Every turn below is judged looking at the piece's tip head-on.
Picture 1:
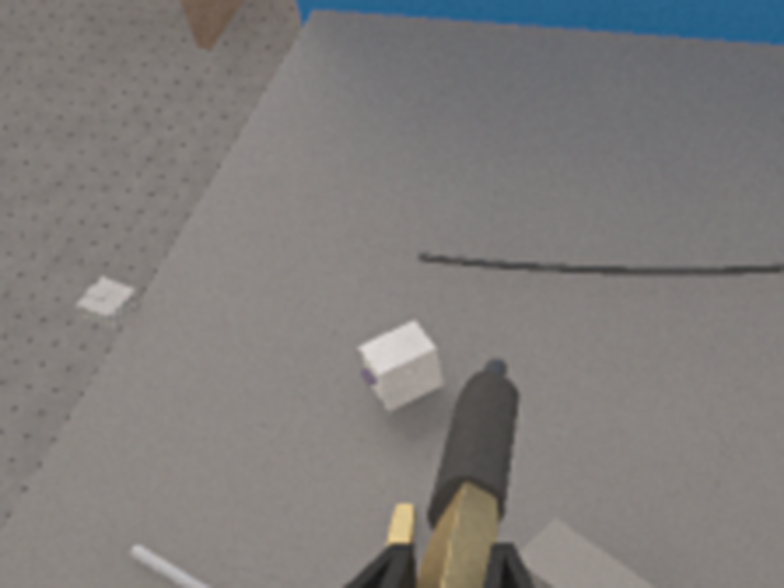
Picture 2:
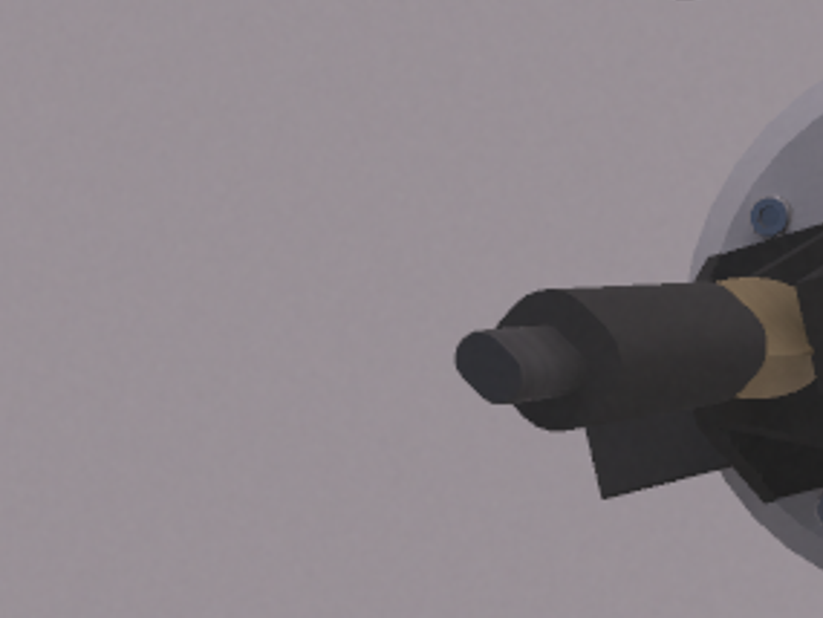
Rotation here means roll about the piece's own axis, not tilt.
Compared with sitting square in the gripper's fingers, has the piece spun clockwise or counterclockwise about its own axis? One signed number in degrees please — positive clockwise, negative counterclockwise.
-32
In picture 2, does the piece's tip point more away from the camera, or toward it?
toward
